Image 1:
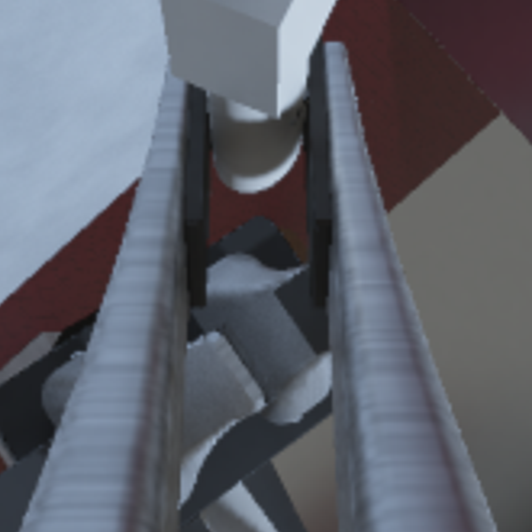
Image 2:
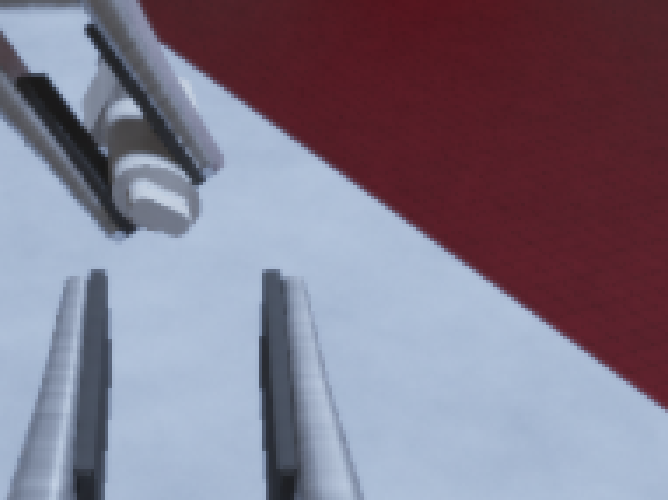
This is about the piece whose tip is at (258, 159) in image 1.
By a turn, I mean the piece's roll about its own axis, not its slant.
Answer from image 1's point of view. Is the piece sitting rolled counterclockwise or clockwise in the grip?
Clockwise

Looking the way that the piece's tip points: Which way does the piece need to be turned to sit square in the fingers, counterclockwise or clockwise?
Counterclockwise
